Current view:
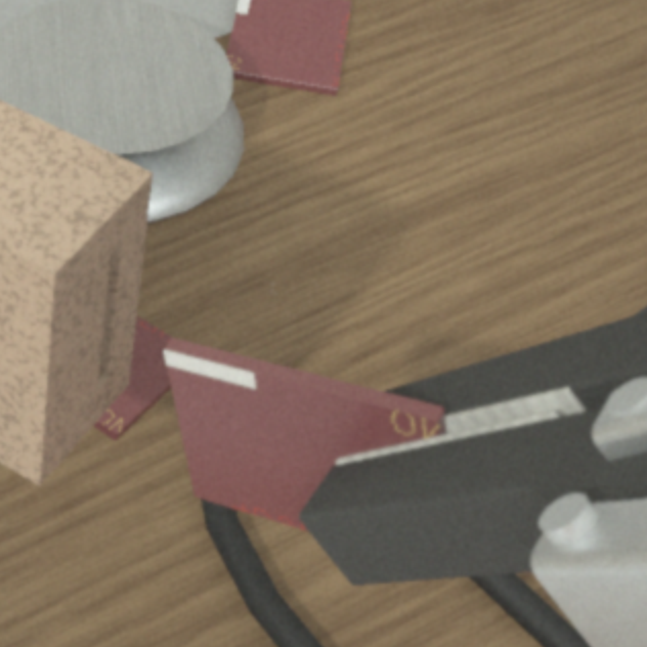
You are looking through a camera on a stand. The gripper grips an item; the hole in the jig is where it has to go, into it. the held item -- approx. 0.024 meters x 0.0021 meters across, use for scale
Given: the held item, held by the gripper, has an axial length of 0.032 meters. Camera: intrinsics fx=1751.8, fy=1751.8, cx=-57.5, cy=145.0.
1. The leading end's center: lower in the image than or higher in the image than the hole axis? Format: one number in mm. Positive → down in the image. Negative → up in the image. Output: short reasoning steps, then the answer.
Leading end at (182, 418), hole at (109, 319)
Gap along the axis ≈ 14.6 mm
Pushed straight in, it lands at (77, 361)
Its miss has a component of 51.9 px down in the image
Scale that way ≈ 8.26 px/mm
Offset = 51.9 / 8.26 = 6.3 mm
Answer: +6.3
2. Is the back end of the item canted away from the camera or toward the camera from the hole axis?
Toward
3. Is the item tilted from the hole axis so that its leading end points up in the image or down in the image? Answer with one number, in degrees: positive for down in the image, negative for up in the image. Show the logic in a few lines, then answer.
Leading end at (182, 418)
10 mm back along its center line: (260, 441)
If it were straight, that would be at (257, 460)
The difference has a component of 18.1 px up in the image
At about 8.8 px/mm, that's 18.1 / 8.8 = 2.1 mm
Its back end leans asin(2.1 / 10) = 12° that way, so its leading end points down in the image
Answer: +12
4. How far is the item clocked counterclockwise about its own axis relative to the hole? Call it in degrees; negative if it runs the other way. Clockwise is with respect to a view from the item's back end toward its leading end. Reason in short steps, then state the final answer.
Across its leading end, its midline runs from (178, 425) to (186, 412)
Matched to the hole, that would run from (178, 424) to (186, 413)
So it's rolled about 2° counterclockwise
Answer: +2
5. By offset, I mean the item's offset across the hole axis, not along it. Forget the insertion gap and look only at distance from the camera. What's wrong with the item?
Too close to the camera.
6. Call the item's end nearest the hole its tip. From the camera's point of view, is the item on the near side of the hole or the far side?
The near side.
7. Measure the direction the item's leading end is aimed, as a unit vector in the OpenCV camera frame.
[-0.81, -0.16, 0.56]
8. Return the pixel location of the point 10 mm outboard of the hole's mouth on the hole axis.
(179, 356)
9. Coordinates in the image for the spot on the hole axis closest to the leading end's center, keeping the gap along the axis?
(212, 374)
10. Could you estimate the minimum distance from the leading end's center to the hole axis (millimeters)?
6.9 mm
